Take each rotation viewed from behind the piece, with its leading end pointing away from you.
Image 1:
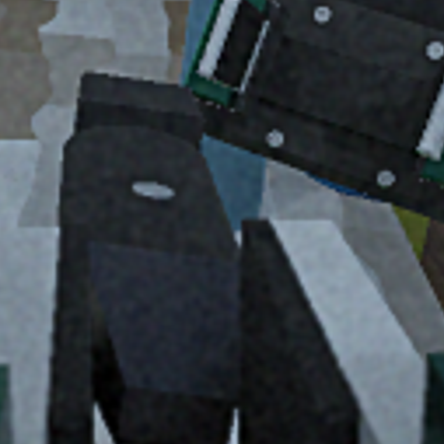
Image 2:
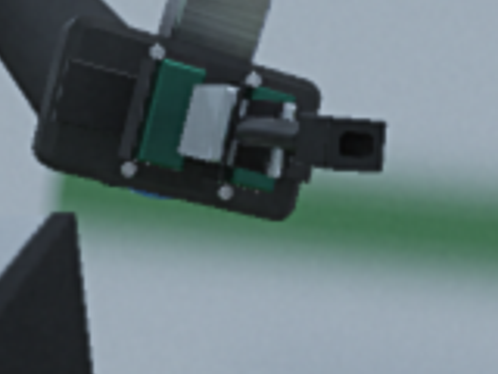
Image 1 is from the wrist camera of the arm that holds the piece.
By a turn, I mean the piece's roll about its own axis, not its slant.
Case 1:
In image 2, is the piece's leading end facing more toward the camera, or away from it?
toward
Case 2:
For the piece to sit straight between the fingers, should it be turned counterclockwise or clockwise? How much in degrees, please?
counterclockwise, 10°
